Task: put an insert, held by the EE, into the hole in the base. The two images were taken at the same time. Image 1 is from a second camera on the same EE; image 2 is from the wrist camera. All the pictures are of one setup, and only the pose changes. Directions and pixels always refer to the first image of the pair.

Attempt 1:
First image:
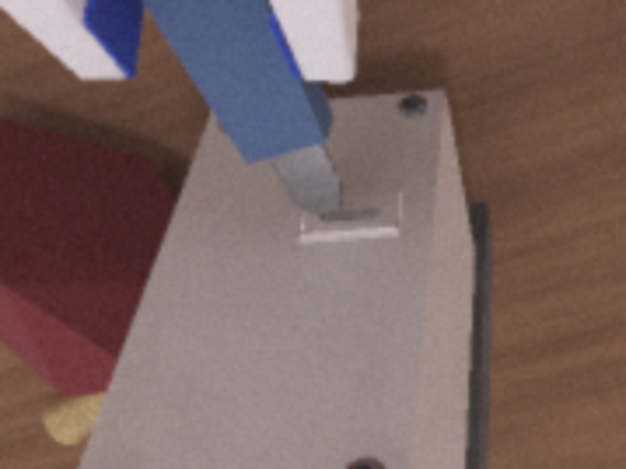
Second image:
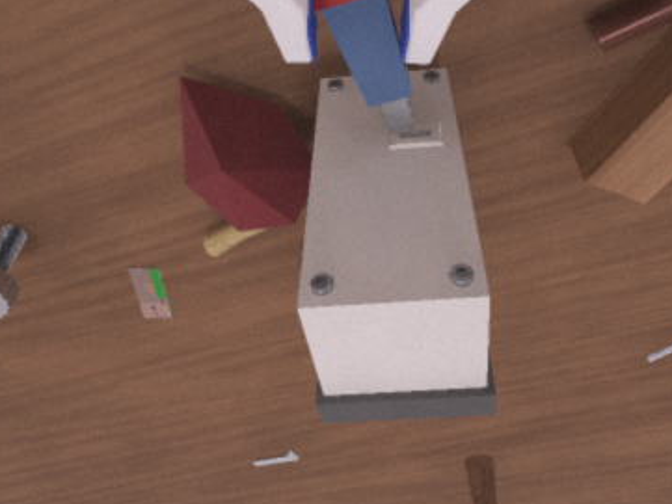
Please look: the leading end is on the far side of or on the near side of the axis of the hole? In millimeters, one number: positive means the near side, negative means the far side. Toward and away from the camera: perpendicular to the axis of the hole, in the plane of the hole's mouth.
0.2
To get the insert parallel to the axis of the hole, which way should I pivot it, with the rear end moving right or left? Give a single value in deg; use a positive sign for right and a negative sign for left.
10
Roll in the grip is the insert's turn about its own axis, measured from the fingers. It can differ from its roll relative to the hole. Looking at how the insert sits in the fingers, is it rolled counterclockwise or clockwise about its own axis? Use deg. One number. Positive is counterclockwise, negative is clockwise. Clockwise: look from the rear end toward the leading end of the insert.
-2
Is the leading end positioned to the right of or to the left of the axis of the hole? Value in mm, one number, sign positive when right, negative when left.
-3.5
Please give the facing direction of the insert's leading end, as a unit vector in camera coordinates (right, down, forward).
[0.32, 0.83, 0.47]
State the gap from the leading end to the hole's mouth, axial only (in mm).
2.1

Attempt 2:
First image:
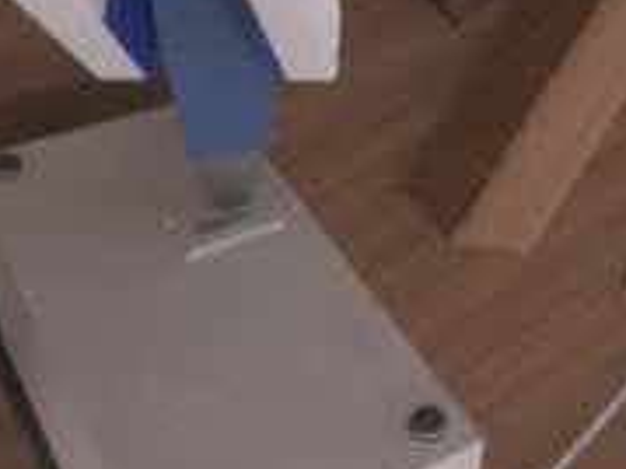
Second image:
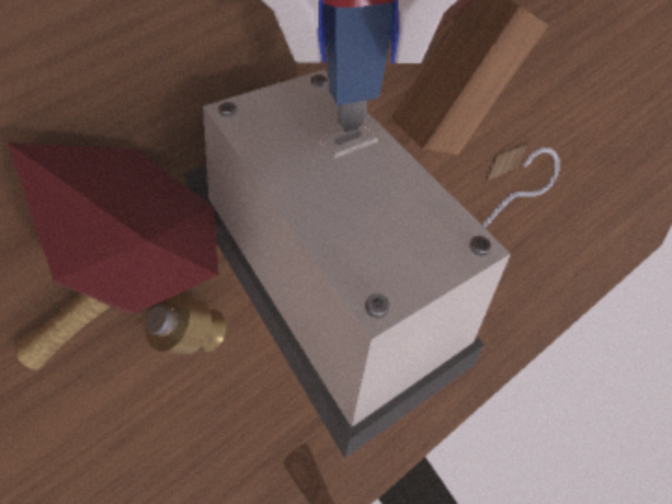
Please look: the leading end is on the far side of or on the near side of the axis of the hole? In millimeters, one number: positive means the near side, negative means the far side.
-3.0
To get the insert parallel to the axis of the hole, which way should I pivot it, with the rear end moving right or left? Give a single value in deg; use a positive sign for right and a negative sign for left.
3
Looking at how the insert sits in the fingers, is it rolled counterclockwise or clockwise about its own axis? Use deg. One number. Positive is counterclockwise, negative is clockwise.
22
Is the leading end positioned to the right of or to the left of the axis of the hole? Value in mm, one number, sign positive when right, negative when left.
1.6
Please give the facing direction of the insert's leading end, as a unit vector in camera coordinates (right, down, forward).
[-0.07, 0.81, 0.59]
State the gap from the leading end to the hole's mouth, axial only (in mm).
0.3

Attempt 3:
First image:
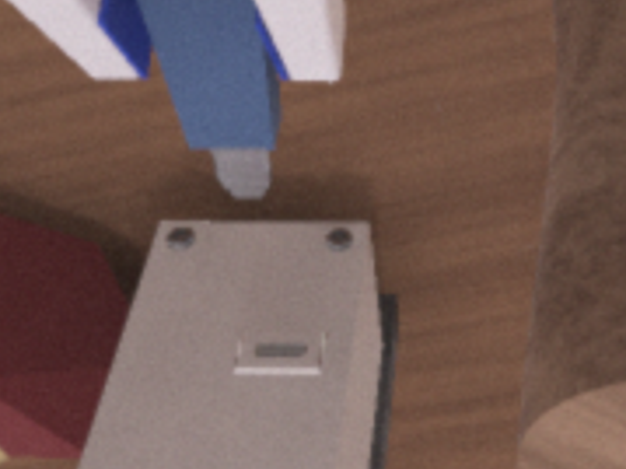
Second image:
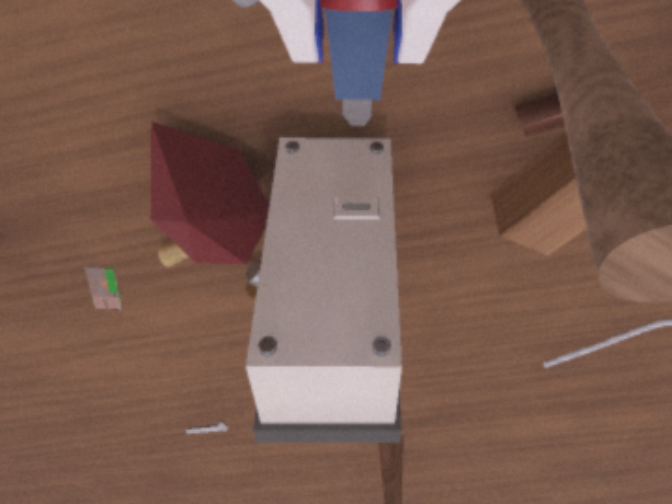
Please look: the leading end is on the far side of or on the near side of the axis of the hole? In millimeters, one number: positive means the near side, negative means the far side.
0.0
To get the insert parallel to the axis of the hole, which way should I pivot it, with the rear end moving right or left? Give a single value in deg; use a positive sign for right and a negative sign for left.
0
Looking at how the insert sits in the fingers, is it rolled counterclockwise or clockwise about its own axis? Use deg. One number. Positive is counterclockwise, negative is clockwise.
0
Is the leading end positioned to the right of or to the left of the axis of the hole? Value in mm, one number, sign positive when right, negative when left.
0.0
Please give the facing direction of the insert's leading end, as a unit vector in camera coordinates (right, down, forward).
[-0.02, 0.75, 0.66]
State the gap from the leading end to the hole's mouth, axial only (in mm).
40.0

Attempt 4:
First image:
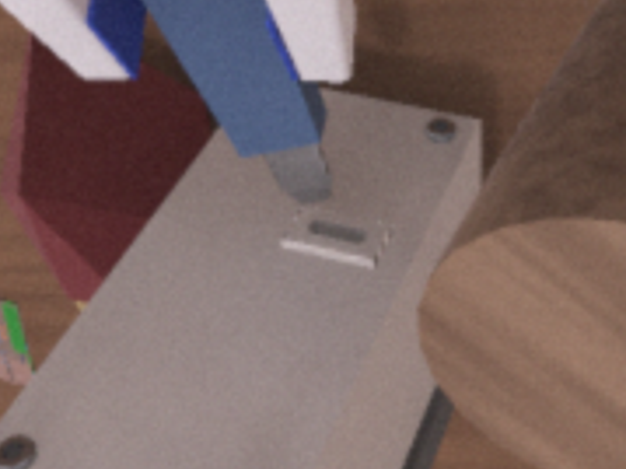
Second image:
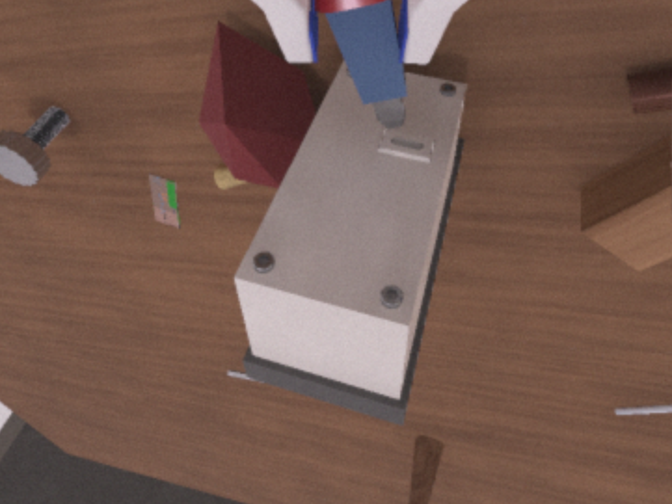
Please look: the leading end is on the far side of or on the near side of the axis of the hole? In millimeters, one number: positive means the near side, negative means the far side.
-4.5
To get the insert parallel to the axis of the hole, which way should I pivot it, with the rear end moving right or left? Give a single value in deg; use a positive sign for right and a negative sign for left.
13
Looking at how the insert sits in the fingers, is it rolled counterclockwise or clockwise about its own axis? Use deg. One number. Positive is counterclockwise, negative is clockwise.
-1
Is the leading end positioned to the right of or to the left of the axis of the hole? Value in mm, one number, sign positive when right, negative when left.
-2.7
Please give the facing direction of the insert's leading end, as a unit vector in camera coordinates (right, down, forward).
[0.24, 0.78, 0.58]
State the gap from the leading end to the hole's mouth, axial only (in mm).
3.2
